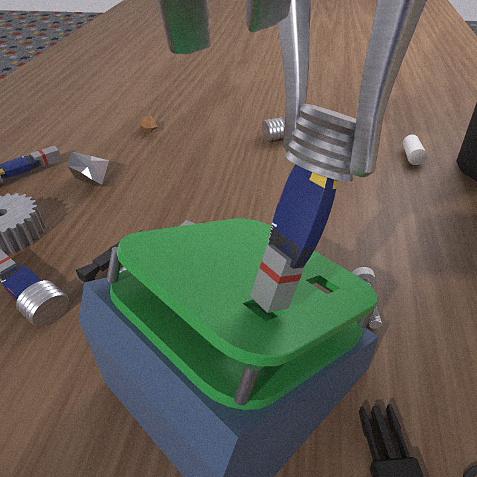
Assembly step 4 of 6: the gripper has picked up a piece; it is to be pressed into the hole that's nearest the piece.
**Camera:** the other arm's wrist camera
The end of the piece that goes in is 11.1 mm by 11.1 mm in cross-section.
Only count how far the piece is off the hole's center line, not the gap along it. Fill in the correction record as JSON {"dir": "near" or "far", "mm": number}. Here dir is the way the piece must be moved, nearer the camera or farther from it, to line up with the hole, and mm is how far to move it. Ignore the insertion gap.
{"dir": "far", "mm": 1.3}

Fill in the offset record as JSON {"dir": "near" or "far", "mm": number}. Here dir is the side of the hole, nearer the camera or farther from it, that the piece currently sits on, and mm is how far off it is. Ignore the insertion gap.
{"dir": "near", "mm": 1.3}

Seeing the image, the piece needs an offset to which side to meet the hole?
The left

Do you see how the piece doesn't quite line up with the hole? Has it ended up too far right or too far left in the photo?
It's ended up too far right.

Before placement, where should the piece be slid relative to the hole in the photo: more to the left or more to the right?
It should be slid more to the left.

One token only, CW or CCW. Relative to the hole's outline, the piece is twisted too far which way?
CW

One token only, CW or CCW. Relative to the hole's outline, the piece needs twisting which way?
CCW

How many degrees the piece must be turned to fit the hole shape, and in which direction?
11° counterclockwise
